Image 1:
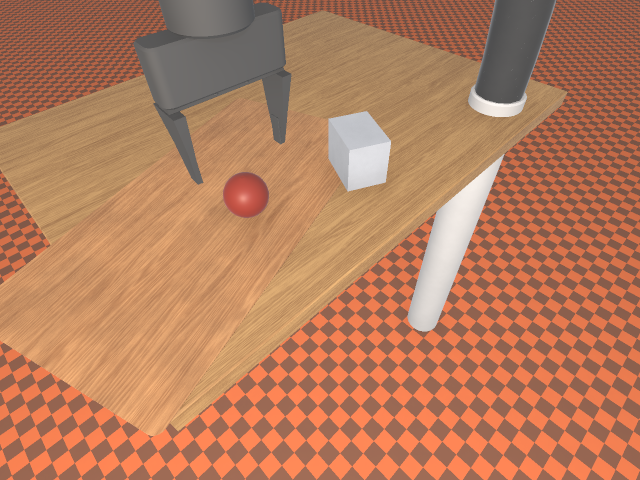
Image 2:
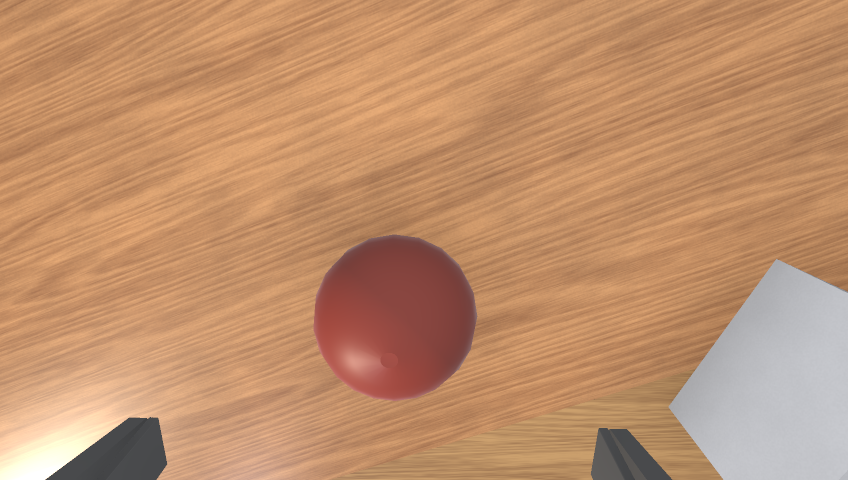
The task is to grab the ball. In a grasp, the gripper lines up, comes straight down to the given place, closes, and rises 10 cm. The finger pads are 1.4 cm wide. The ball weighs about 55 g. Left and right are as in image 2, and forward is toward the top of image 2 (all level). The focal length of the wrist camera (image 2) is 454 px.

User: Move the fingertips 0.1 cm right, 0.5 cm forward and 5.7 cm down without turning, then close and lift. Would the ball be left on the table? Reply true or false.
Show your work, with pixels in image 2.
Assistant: Open fingertips: (253, 310) and (542, 316)
Their height above the table: 2.6 cm
Way in: clear.
The fingers overlap it by 3.0 cm from their tips.
Width at the pads: 5.5 cm
Once gripped, the pads press on it head-on.
Weight: about 55 g
Center of mass: (395, 315), 0.1 cm horizontally from the middle of where it's gripped
The pads can hold that.
Answer: false
